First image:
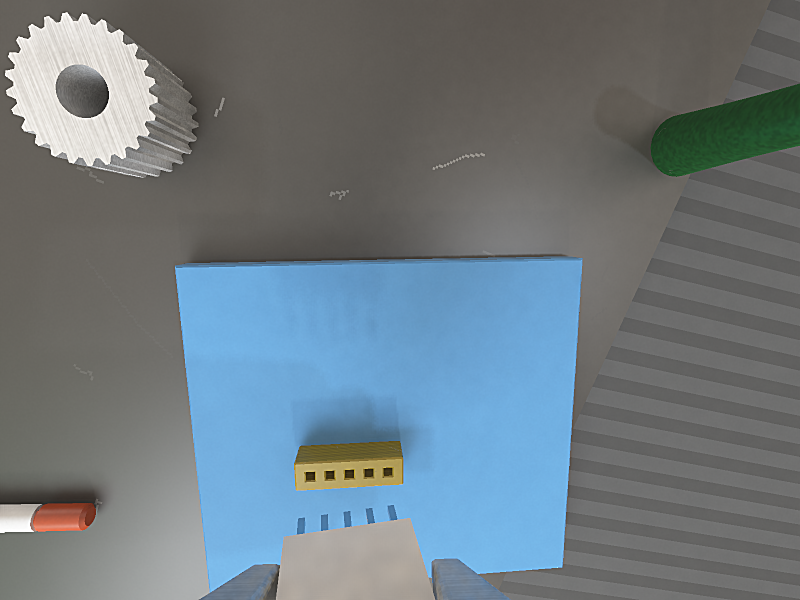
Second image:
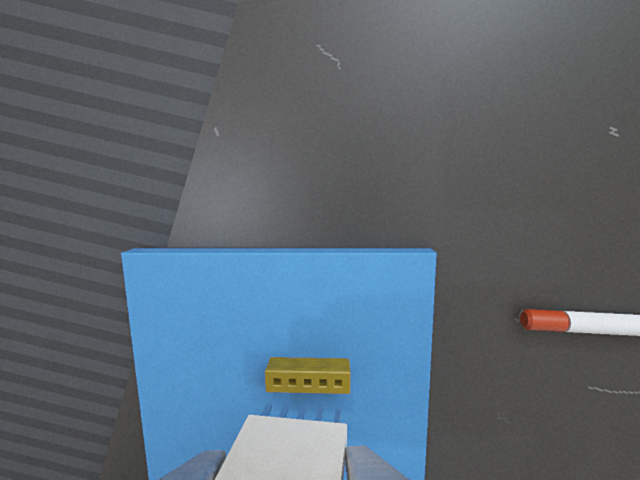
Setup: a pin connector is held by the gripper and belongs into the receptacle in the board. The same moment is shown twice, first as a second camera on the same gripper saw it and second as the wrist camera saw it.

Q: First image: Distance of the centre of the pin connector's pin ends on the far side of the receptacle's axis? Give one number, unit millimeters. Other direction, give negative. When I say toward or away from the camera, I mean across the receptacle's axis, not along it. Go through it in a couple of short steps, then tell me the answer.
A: The first image: leading end at x=347, y=514, receptacle at x=349, y=474
The second image: leading end at x=303, y=408, receptacle at x=307, y=382
Let g be the gap along the axis, d the offset away from the first image's camera, and s the offset to the right in the first image
s ≈ 0.1 mm
In the first image it looks 8.4 mm out along the axis: 0.54 g + 0.84 d = 8.4
In the second image it looks 7.0 mm out along the axis: 0.56 g - 0.83 d + 0.05 s = 7.0
Solving: g = 14.0 mm, d = 1.0 mm
So: 1.0

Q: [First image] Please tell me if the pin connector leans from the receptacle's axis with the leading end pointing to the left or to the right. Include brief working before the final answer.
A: Leading end at x=347, y=514
20 mm back along its center line: x=353, y=587
If it were straight, that would be at x=342, y=588
The difference has a component of 11.3 px to the right
At about 5.5 px/mm, that's 11.3 / 5.5 = 2.1 mm
Its rear end leans asin(2.1 / 20) = 6° that way, so its leading end points to the left
So: Left
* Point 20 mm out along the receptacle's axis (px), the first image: x=345, y=529
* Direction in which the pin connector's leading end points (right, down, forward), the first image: [-0.18, -0.17, 0.97]
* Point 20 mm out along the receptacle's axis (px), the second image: x=300, y=427
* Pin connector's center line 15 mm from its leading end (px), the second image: x=290, y=450
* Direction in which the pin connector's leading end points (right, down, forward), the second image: [0.15, -0.18, 0.97]
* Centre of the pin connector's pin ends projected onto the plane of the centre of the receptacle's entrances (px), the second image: x=307, y=380
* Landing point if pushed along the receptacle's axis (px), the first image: x=349, y=478
